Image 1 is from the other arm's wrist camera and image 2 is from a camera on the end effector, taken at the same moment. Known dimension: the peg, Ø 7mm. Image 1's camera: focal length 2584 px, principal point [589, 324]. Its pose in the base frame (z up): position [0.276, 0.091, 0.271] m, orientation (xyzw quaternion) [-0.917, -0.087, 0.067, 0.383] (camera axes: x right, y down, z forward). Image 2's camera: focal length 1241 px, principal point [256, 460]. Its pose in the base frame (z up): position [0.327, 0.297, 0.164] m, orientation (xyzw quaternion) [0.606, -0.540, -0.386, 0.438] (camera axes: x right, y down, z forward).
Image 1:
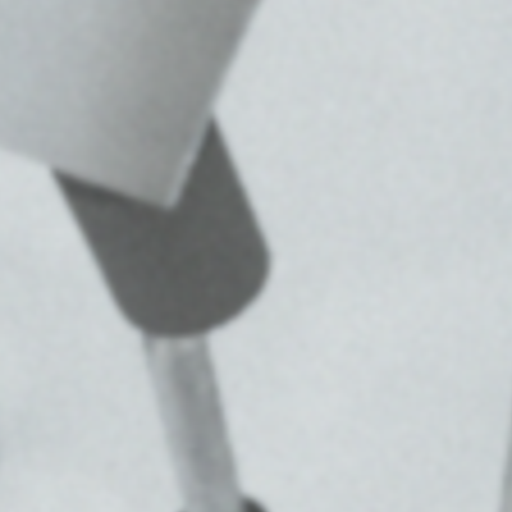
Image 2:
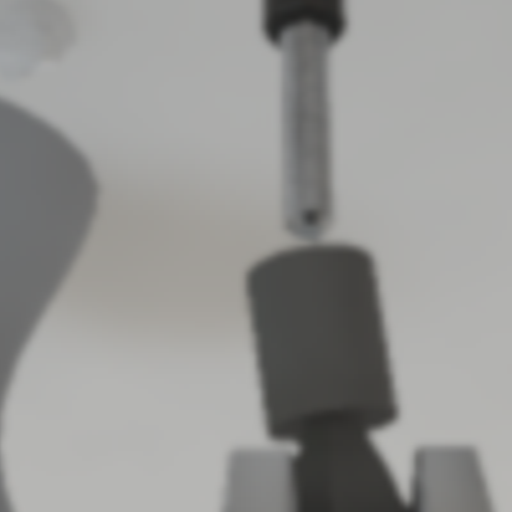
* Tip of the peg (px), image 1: [171, 326]
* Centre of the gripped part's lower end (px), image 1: [193, 276]
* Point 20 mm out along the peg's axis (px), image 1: [137, 185]
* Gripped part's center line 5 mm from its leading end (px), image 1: [179, 246]
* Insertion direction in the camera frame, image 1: [0.06, 0.72, 0.70]
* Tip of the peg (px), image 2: [309, 232]
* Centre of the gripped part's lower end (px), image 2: [309, 268]
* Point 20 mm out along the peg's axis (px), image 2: [312, 370]
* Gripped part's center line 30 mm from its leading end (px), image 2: [342, 492]
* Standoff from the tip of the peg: 7 mm
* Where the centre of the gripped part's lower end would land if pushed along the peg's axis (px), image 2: [308, 219]
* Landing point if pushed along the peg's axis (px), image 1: [204, 326]

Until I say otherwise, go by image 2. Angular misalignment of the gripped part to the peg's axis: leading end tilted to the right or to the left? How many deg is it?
Left, 7 deg

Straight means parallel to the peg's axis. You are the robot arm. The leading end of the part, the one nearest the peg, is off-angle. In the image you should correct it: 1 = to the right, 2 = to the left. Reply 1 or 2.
1

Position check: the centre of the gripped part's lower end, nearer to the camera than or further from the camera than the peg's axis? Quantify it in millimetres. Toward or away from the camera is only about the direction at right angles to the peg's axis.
Nearer, 4 mm

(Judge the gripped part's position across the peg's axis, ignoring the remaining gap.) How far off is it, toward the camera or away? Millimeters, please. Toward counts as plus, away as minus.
+4 mm

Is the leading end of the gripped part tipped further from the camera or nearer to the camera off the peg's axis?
Nearer

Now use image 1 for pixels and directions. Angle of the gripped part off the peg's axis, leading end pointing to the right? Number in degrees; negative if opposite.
8

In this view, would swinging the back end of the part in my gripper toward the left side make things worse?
Yes
